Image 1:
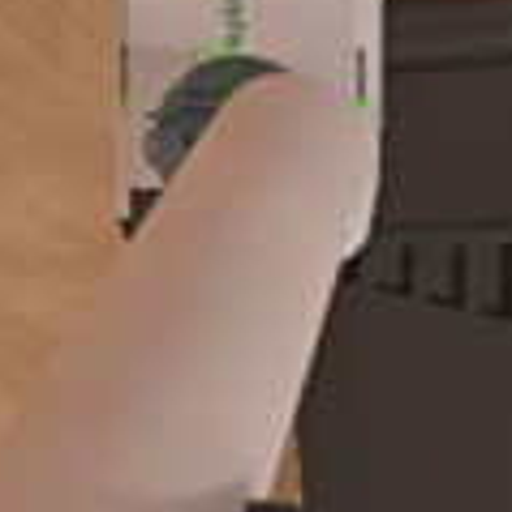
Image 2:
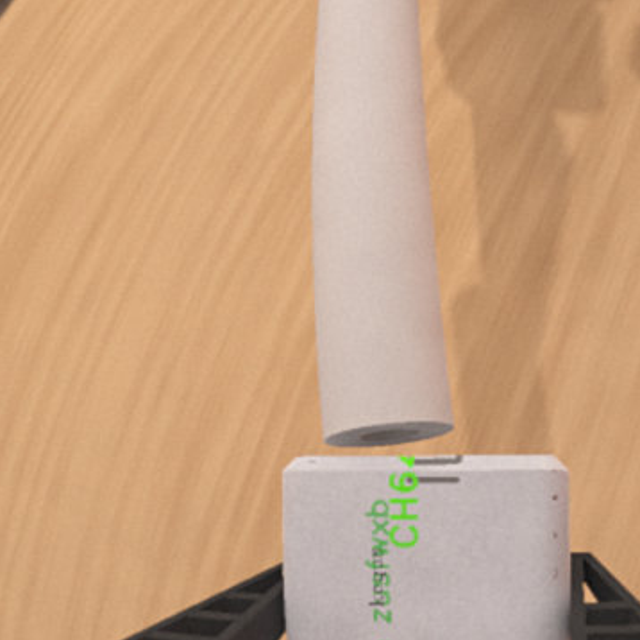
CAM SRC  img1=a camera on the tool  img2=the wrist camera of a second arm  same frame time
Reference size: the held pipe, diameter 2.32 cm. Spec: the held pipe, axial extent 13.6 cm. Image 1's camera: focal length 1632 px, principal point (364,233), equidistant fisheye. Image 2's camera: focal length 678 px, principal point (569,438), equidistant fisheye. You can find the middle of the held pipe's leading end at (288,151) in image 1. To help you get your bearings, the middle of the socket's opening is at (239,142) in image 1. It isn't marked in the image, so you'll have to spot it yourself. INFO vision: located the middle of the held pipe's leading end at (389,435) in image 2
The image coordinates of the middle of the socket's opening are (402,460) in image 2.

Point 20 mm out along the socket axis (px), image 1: (222,164)
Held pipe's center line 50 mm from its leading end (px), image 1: (229,275)
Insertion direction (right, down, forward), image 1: [0.04, -0.20, 0.98]
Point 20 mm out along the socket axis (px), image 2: (404,354)
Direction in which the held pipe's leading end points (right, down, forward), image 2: [0.14, 0.98, -0.13]
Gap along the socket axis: 4.1 mm
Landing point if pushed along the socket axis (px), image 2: (388,458)
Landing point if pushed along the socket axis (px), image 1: (291,147)
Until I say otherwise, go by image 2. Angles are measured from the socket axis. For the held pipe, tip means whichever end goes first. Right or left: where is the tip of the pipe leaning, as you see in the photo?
right
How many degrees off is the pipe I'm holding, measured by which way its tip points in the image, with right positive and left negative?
7°
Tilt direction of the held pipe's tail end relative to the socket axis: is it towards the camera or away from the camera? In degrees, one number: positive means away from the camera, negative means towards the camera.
5
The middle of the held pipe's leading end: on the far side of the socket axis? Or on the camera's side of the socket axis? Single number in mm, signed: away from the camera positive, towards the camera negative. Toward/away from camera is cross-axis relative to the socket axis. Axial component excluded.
-7.2
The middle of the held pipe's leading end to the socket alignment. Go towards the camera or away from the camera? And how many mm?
Away, 7.2 mm
